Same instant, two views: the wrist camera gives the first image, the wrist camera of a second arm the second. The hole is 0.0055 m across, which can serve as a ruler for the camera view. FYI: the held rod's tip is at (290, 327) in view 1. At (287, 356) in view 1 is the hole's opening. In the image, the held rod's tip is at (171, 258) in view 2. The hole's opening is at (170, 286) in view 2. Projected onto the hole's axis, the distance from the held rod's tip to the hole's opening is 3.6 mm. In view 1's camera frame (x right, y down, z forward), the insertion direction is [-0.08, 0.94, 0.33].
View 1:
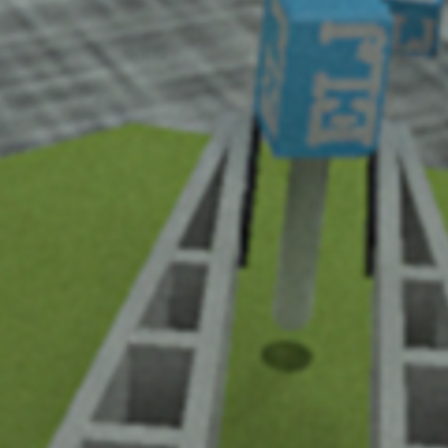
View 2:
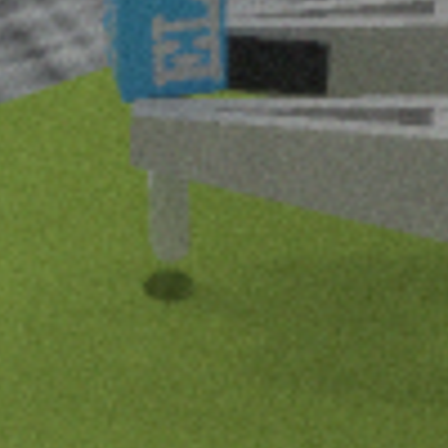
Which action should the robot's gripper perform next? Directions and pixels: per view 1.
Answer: It's lined up and straight, so push it straight in.

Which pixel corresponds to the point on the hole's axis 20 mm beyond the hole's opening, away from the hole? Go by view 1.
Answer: (302, 190)

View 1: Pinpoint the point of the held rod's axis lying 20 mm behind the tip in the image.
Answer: (310, 156)

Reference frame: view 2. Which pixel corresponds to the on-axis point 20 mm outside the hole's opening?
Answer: (170, 127)

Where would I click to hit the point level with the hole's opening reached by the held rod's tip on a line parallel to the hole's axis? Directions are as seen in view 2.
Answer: (171, 286)

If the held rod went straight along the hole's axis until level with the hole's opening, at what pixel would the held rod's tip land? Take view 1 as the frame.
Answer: (287, 356)

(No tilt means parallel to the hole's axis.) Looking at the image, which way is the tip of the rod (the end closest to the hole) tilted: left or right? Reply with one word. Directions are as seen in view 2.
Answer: right

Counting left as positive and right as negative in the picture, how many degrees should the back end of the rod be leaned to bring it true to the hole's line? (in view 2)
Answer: -1.7°

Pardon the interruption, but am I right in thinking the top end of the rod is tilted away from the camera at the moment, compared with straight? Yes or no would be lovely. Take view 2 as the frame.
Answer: Yes
